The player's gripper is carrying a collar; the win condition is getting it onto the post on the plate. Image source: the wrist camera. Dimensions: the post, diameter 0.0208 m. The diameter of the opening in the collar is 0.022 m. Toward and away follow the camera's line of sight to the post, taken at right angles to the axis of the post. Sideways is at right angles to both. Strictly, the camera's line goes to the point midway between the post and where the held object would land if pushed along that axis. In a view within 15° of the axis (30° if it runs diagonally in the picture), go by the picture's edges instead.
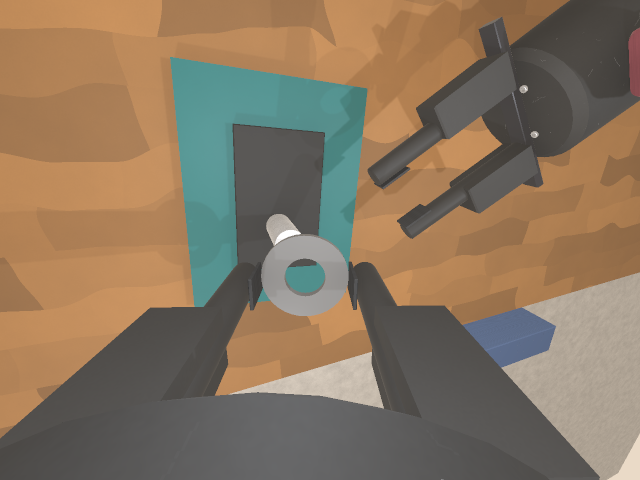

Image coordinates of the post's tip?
[290, 244]

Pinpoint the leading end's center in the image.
[305, 274]

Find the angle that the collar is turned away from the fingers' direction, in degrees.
0°

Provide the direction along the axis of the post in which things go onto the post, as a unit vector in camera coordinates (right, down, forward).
[-0.31, -0.31, 0.90]

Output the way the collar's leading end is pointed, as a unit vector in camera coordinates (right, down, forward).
[-0.02, -0.28, 0.96]

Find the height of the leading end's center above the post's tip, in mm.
40 mm

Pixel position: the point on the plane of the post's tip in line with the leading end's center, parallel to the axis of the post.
[290, 249]

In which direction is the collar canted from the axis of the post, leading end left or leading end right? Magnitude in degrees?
right, 14°

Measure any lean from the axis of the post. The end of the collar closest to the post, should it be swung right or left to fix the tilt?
It should be swung left.

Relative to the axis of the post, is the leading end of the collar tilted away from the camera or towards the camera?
away

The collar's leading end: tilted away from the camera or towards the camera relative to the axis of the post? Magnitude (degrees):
away, 11°

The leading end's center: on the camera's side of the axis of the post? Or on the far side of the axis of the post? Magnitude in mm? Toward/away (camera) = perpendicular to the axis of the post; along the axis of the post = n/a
far side, 3 mm
